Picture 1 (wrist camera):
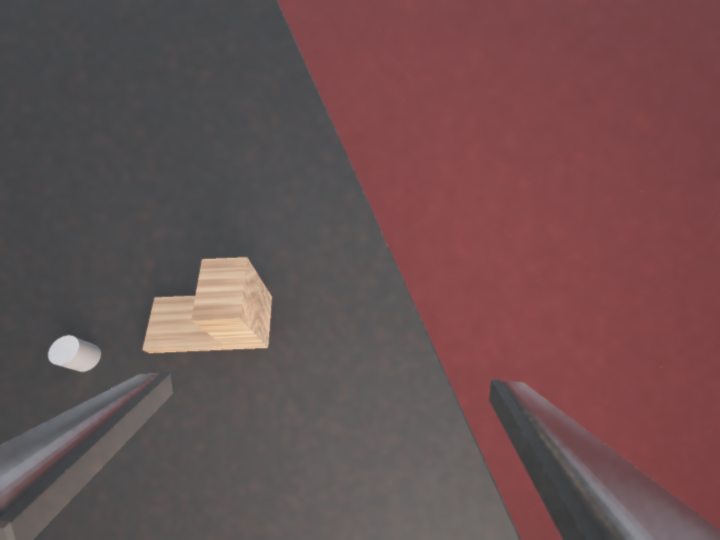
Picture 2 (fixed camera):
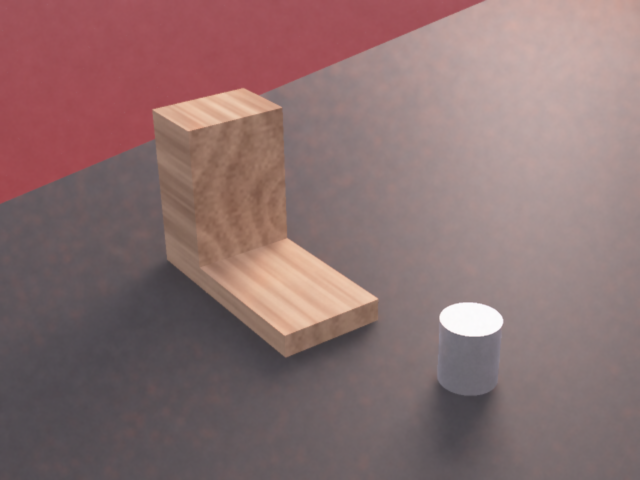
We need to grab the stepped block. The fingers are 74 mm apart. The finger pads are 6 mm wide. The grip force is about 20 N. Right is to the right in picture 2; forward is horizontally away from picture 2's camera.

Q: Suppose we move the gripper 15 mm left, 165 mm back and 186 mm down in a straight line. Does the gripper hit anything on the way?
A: Yes
